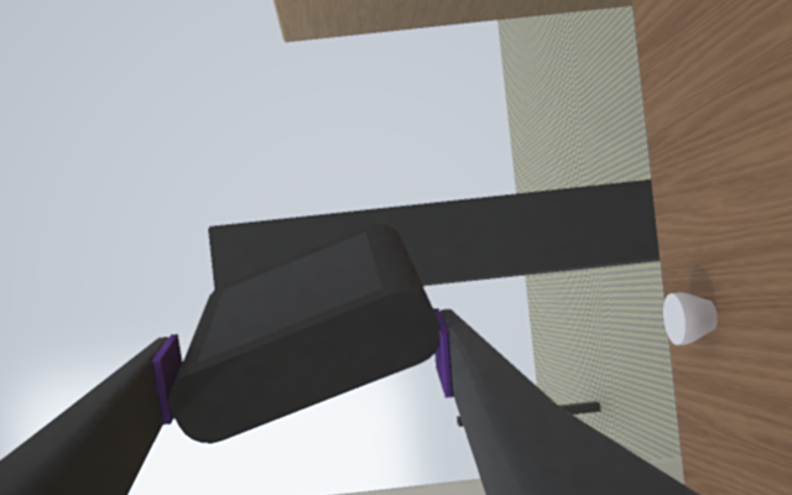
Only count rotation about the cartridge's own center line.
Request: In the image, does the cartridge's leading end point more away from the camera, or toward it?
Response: away
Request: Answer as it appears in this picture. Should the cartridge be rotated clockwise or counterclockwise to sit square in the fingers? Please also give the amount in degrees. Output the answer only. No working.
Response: 16° clockwise
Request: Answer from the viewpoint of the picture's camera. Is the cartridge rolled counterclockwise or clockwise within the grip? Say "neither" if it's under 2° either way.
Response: counterclockwise
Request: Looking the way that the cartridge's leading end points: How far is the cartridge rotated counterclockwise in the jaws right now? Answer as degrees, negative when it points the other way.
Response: 16
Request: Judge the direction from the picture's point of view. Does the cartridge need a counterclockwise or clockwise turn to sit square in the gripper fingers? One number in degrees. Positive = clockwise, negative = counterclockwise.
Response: 16
